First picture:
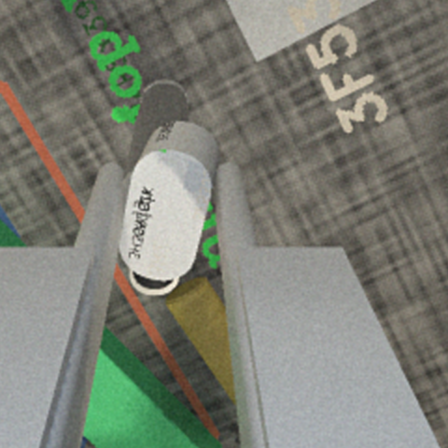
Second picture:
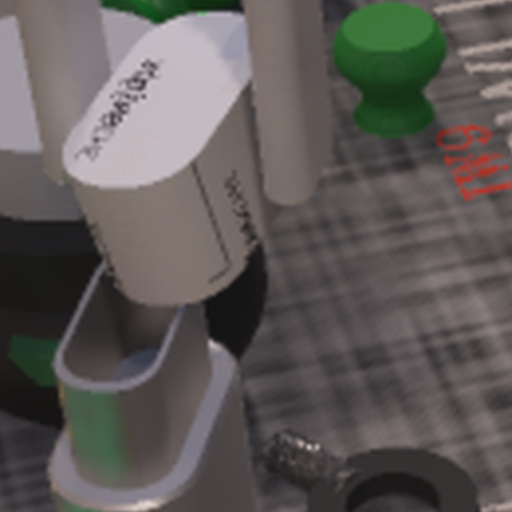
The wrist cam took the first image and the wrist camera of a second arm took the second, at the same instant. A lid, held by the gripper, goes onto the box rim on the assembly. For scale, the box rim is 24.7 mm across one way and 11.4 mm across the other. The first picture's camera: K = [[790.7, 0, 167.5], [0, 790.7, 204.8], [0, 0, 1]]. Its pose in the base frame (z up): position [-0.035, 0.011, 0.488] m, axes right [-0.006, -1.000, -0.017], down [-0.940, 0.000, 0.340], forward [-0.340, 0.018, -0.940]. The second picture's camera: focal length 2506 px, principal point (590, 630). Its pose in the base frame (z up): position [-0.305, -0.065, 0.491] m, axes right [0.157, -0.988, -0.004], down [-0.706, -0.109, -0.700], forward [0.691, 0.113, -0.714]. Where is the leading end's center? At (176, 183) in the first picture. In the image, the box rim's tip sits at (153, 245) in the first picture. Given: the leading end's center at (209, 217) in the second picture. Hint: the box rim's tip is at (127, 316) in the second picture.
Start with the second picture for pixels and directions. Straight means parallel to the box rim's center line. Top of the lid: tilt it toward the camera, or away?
Away
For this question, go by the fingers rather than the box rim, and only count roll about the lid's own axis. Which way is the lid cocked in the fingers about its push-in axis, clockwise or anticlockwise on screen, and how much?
clockwise, 12.0°
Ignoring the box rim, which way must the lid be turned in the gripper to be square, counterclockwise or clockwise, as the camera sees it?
It must be turned counterclockwise in the gripper.
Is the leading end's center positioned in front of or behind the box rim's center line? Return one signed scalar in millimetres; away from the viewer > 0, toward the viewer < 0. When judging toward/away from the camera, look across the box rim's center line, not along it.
12.7
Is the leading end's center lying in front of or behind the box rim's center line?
Behind
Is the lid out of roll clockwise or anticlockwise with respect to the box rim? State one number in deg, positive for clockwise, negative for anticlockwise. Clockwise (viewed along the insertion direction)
12.4
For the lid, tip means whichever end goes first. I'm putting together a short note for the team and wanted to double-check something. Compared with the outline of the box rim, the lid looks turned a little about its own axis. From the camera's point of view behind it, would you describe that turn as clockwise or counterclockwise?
Clockwise
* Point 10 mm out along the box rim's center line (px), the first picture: (152, 264)
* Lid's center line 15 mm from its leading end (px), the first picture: (165, 214)
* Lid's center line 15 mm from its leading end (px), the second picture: (171, 109)
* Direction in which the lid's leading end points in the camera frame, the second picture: [0.16, 0.64, 0.76]
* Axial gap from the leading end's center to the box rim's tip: 2.3 mm
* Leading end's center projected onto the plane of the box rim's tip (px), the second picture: (212, 234)
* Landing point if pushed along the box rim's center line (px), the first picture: (176, 180)
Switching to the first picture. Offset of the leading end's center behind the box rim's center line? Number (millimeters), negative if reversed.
-15.8
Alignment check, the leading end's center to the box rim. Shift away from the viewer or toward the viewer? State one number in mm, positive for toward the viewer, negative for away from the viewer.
-15.8
